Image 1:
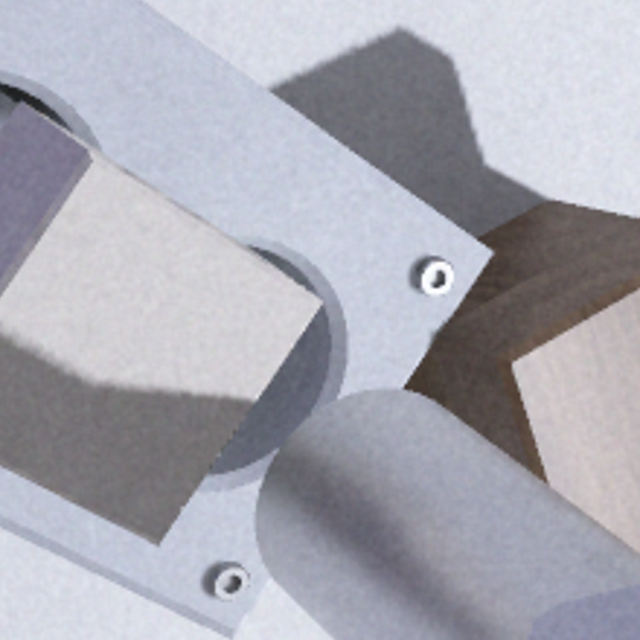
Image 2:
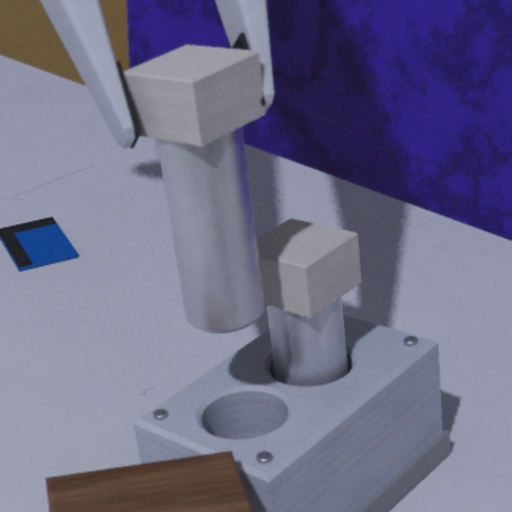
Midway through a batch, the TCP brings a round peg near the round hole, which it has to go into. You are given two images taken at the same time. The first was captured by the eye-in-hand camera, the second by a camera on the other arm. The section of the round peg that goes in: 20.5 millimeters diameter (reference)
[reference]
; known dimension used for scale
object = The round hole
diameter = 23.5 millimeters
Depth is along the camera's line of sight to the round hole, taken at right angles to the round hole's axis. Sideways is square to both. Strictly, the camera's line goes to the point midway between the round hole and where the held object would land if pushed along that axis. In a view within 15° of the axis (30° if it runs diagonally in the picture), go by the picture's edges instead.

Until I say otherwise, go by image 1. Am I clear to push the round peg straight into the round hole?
Yes. It's lined up and straight, so slide it straight in.
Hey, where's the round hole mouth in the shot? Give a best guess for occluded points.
[223, 366]
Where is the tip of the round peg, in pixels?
[357, 492]
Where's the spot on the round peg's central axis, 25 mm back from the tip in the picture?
[499, 614]
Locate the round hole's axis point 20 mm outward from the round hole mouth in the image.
[313, 441]
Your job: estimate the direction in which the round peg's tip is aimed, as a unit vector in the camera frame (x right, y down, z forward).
[-0.56, -0.35, 0.75]
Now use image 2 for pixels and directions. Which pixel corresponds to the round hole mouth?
[243, 411]
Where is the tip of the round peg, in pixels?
[225, 317]
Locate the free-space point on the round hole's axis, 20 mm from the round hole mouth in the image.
[235, 346]
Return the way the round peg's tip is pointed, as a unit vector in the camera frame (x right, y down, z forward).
[0.16, 0.89, 0.43]
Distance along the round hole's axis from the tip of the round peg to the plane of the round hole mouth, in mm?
28.9 mm
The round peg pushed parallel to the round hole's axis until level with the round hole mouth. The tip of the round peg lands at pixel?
[238, 411]
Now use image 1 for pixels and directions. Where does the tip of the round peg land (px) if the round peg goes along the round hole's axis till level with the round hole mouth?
[223, 379]
